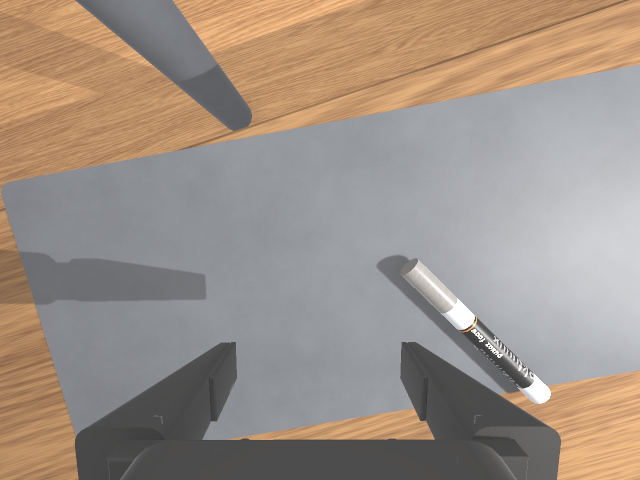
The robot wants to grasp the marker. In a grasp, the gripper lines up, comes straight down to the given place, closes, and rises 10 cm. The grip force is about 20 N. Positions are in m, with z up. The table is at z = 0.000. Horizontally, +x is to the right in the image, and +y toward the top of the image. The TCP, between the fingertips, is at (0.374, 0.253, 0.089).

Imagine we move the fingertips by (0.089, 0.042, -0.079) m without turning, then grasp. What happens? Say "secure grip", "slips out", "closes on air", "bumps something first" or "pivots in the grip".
closes on air

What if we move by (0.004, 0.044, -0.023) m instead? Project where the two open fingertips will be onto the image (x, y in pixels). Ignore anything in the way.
(253, 251) and (397, 251)

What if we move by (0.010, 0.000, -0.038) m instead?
(273, 324) and (400, 324)
